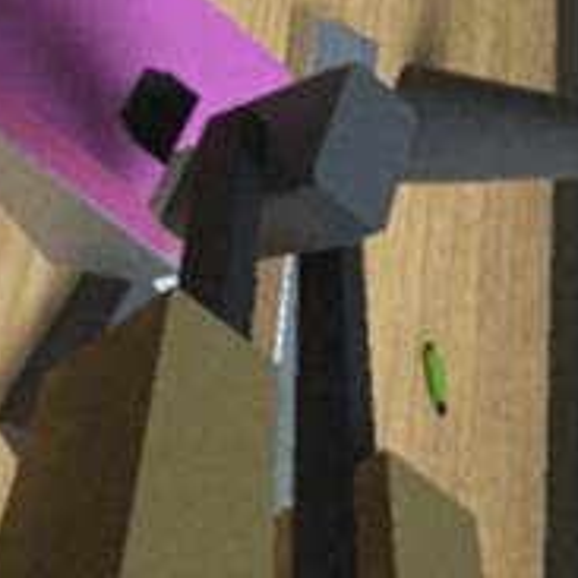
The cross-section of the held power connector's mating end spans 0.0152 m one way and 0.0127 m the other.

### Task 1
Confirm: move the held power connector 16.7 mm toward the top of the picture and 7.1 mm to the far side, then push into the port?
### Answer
Yes. It's already straight, so go ahead.
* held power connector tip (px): (186, 198)
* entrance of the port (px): (158, 110)
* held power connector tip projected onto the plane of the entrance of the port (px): (153, 209)
